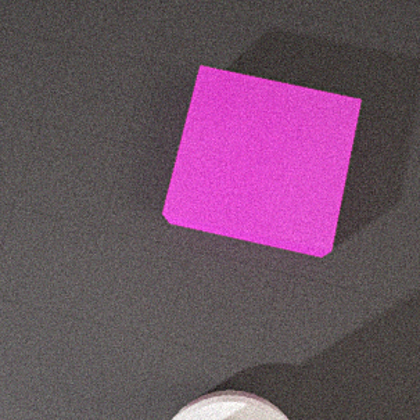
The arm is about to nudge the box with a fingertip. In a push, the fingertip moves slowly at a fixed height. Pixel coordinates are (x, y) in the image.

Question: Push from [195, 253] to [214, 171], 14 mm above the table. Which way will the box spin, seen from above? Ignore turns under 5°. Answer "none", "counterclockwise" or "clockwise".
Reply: clockwise
